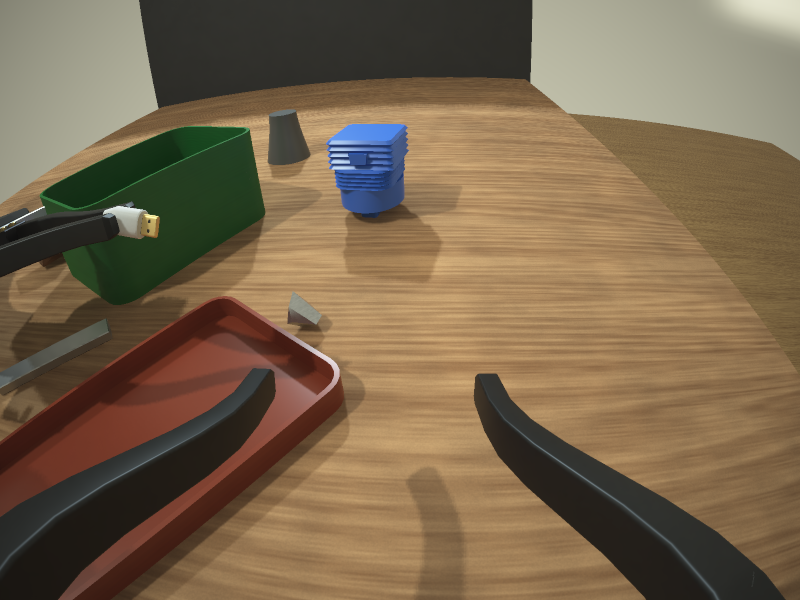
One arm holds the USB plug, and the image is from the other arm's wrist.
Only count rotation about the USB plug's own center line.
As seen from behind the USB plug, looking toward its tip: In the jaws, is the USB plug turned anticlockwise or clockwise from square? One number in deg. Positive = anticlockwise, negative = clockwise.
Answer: +16
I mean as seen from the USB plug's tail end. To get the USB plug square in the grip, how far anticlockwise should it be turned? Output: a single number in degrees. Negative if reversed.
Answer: -16
